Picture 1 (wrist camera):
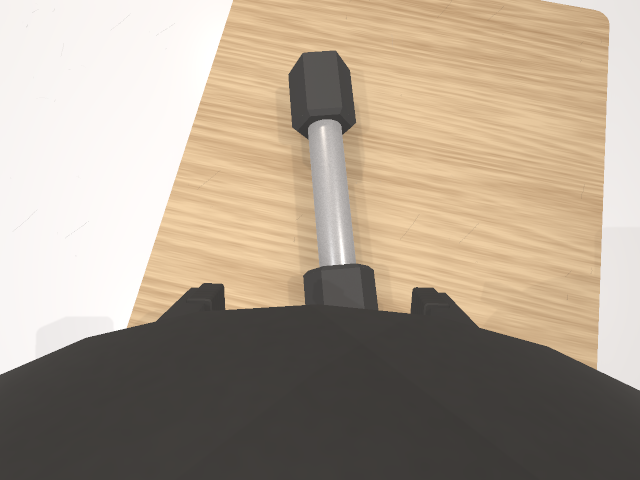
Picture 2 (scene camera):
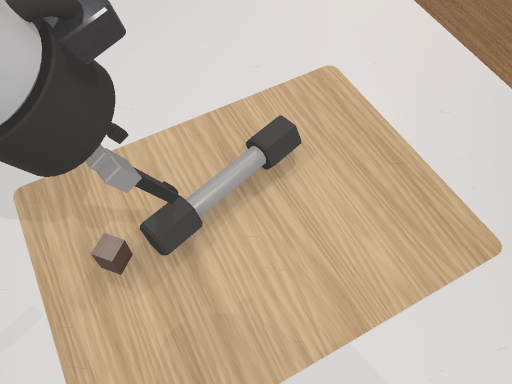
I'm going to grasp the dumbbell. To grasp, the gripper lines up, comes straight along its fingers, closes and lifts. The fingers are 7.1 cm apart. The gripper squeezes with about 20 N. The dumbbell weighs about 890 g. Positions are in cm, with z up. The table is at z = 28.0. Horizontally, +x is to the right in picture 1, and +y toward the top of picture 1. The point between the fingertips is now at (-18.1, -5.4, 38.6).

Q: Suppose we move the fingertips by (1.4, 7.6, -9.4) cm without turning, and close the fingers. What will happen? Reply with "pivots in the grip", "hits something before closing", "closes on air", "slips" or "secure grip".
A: secure grip

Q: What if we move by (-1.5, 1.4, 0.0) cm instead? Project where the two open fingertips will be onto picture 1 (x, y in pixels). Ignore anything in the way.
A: (187, 260) and (369, 264)

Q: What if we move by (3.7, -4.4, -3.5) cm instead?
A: (321, 398) and (476, 401)

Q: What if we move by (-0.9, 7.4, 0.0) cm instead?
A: (214, 122) and (380, 126)

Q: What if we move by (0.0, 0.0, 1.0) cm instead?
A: (217, 296) and (418, 300)
